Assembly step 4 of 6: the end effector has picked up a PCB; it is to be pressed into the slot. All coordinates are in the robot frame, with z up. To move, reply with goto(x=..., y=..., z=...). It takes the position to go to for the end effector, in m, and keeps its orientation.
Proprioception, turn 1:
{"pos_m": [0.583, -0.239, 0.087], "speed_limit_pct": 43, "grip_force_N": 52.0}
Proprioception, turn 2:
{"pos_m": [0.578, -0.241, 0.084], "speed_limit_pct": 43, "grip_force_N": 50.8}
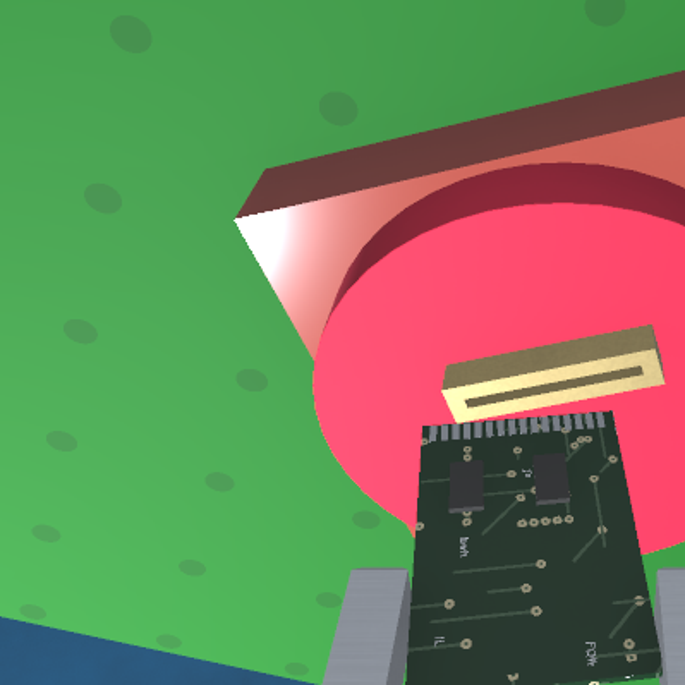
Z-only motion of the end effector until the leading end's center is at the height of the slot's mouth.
goto(x=0.578, y=-0.241, z=0.074)
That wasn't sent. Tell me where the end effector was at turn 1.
[0.583, -0.239, 0.087]
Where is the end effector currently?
[0.578, -0.241, 0.084]
